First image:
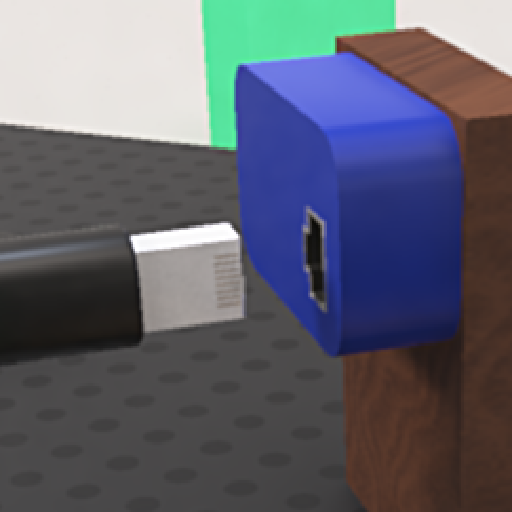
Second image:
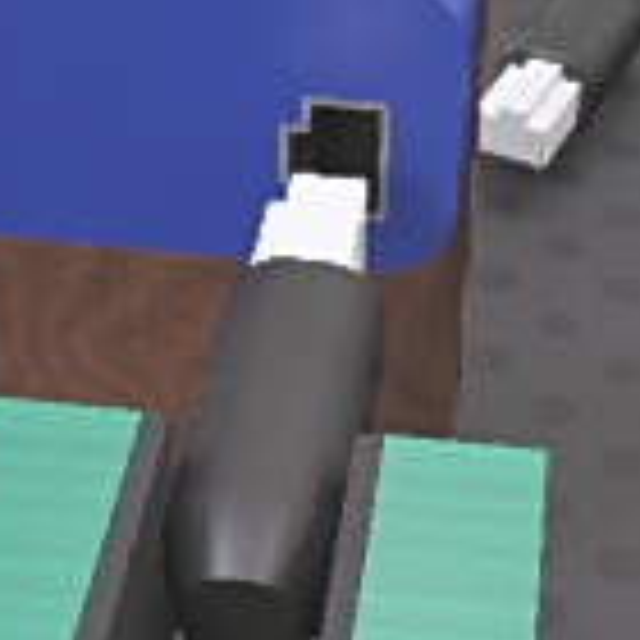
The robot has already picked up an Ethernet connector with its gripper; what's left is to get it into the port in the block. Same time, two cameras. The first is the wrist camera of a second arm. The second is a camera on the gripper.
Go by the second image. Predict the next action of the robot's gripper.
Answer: It's lined up and straight, so guide it straight in.
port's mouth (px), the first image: (316, 259)
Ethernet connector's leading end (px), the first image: (237, 270)
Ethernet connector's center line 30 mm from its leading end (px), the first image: (24, 299)
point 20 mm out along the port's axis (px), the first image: (179, 278)
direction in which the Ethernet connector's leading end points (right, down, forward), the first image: [0.96, -0.17, 0.23]
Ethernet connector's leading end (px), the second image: (329, 229)
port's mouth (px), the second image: (344, 160)
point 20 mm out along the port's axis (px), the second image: (317, 282)
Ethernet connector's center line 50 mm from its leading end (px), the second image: (241, 623)
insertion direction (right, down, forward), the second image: [0.08, -0.68, 0.73]
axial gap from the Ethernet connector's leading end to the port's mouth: 11.7 mm
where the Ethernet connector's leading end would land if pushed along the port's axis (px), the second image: (344, 160)
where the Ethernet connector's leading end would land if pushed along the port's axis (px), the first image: (316, 259)
